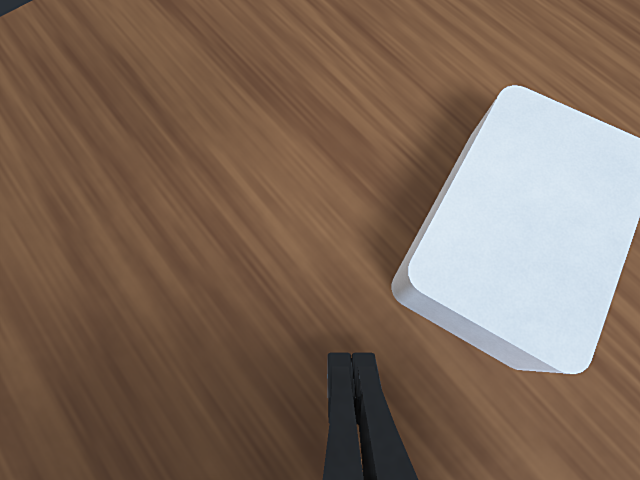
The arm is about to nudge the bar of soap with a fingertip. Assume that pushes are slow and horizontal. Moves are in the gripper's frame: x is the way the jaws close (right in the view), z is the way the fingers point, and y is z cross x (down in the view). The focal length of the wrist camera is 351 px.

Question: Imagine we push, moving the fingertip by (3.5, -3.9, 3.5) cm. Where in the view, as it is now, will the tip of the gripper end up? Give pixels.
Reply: (444, 211)

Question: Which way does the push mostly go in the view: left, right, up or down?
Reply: up

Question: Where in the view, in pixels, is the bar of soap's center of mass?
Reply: (518, 224)

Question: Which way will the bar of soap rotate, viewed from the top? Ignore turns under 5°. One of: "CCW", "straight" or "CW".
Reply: CW

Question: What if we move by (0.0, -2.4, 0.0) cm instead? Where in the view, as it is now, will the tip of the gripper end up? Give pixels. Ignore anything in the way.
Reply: (353, 301)
